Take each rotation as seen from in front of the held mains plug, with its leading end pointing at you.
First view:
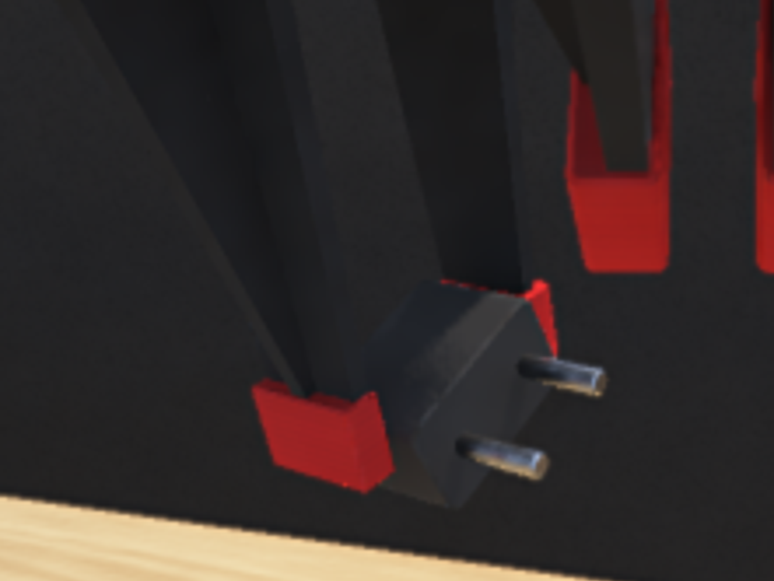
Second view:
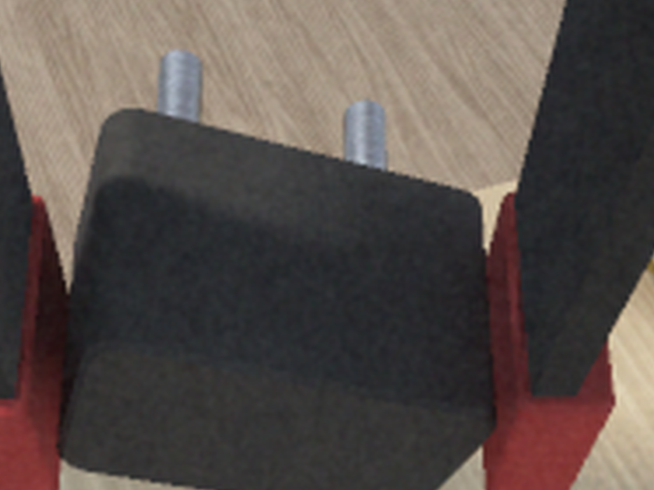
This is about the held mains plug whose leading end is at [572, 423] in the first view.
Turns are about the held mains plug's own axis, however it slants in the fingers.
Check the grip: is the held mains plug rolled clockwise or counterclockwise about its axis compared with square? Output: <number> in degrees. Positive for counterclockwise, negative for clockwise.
18
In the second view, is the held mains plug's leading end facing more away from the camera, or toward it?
away
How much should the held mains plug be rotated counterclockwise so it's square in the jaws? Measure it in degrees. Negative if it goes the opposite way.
-18
